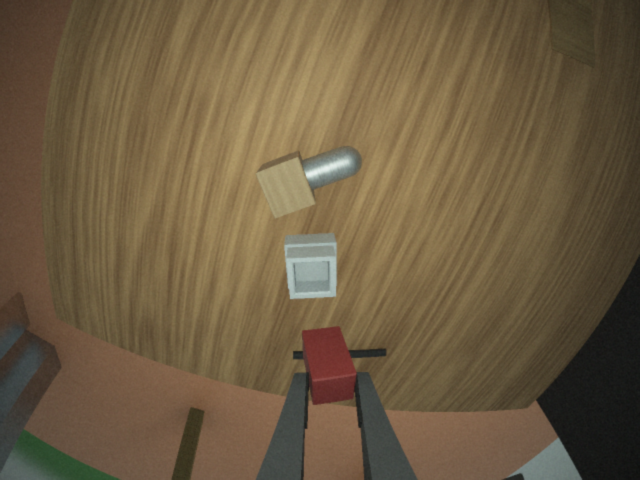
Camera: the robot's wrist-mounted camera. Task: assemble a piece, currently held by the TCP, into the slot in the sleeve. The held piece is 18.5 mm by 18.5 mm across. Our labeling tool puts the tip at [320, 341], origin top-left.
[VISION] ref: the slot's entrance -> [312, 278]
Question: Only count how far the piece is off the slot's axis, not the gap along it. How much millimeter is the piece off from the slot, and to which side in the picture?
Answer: 2 mm to the right
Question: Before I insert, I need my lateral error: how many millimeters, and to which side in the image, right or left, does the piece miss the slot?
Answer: 2 mm, right
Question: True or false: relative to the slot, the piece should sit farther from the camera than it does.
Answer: False
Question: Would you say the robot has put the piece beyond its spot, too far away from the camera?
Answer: Yes
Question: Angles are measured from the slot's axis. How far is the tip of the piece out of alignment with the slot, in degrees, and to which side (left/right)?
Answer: 7 degrees, left
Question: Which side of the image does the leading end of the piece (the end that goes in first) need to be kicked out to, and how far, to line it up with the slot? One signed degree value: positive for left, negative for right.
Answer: -7°
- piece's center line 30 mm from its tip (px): [333, 386]
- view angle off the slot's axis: 32°
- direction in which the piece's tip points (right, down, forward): [-0.18, -0.40, 0.90]
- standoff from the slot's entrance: 53 mm
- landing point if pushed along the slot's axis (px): [315, 284]
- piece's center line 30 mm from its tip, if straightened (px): [324, 388]
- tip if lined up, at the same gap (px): [315, 334]
